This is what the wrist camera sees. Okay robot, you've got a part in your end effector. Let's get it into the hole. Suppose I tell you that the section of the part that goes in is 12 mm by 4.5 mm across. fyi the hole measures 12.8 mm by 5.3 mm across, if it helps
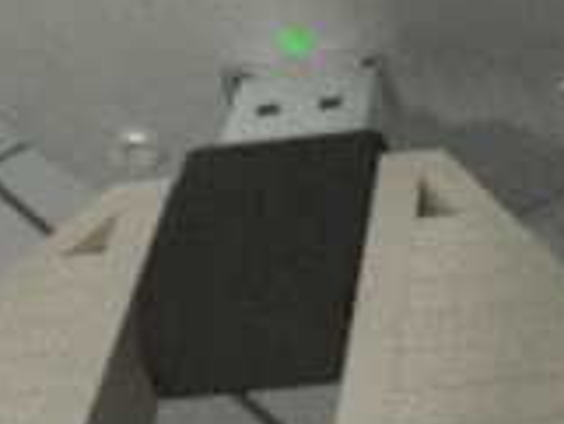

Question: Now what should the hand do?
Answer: It's lined up and straight, so push it straight in.
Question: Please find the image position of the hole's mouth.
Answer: [310, 91]
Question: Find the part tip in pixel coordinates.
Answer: [314, 92]
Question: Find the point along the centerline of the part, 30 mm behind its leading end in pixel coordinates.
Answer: [258, 320]
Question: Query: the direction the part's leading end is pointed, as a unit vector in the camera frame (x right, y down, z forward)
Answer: [-0.03, -0.56, 0.83]
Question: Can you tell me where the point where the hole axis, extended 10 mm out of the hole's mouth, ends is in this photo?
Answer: [295, 160]
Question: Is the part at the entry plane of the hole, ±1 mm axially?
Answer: yes
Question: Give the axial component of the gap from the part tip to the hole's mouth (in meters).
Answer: 0.0002 m
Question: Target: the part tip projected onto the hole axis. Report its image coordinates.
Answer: [309, 93]
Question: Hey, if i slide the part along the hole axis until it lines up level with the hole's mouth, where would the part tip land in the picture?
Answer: [314, 90]
